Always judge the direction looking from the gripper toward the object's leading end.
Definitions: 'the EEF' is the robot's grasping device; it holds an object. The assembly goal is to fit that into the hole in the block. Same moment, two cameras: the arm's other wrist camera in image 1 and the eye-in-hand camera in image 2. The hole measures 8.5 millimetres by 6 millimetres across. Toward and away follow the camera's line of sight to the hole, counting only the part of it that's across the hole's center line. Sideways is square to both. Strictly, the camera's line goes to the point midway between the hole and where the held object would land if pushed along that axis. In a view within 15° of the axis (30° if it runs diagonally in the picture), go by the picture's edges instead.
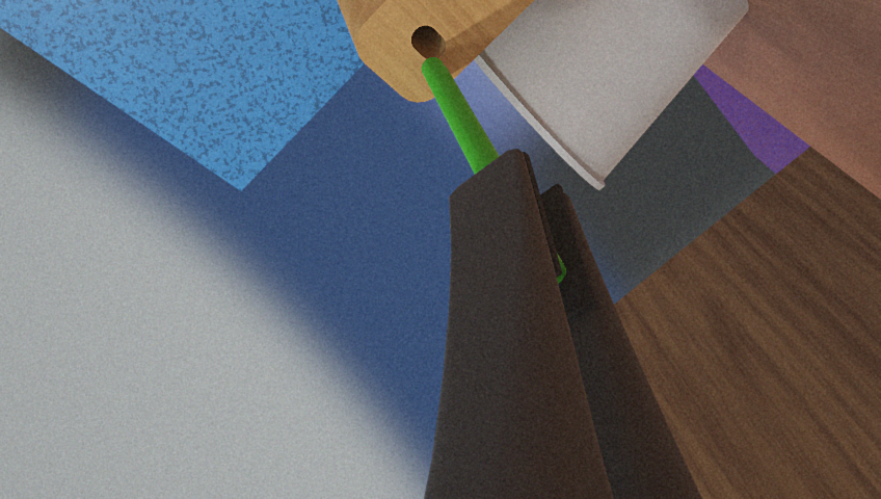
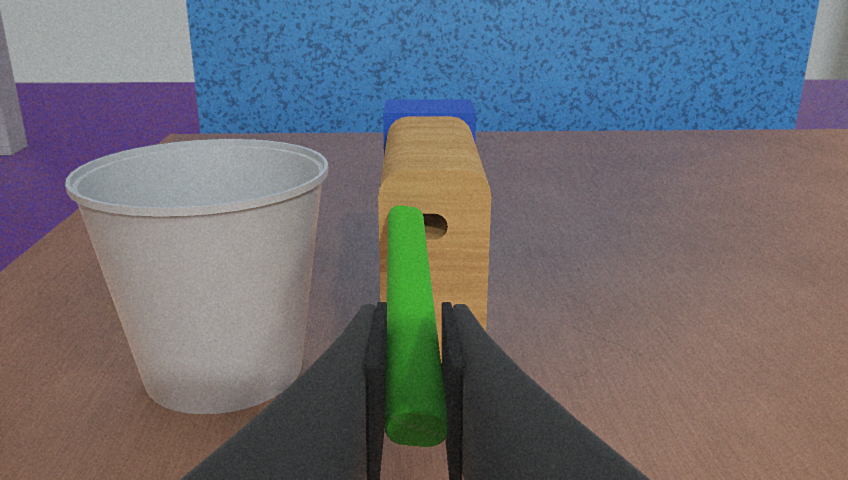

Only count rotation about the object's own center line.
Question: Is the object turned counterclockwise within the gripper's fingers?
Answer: No
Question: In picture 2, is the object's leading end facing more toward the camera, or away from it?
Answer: Away
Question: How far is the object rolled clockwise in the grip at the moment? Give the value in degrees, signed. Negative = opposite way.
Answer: 8
